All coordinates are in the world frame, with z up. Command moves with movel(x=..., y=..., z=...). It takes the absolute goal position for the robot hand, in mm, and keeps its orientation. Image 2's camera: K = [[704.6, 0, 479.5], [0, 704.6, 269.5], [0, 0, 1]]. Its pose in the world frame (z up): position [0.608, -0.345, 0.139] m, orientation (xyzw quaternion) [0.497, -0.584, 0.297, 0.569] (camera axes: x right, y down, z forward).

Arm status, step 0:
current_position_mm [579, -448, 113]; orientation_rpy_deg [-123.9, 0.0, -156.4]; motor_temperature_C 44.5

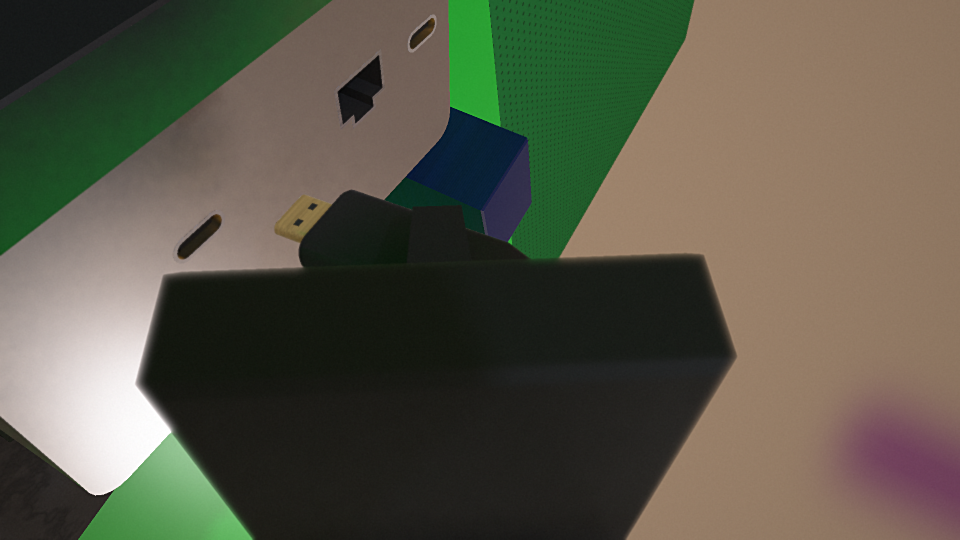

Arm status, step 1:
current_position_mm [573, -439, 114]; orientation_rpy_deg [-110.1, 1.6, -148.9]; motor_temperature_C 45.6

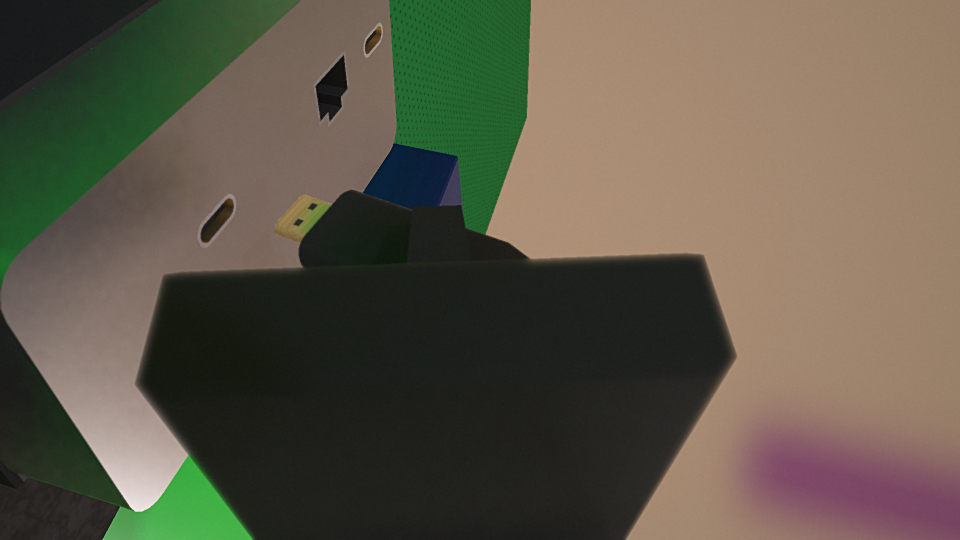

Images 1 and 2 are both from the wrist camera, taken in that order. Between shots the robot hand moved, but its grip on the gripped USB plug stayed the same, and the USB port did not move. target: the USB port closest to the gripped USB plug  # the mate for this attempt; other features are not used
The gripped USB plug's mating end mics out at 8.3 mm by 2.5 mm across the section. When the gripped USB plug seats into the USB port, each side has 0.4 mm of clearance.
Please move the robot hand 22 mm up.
movel(x=573, y=-439, z=136)

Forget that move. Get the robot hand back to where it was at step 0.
movel(x=579, y=-448, z=113)
